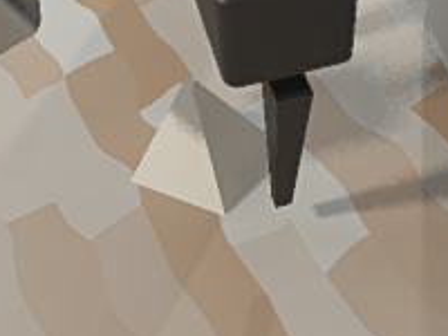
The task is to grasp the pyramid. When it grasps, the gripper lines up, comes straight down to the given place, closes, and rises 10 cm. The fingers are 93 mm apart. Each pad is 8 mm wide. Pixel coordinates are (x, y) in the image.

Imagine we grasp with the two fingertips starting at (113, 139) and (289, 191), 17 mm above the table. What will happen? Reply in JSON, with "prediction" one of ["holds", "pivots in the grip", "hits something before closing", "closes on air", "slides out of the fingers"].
{"prediction": "holds"}
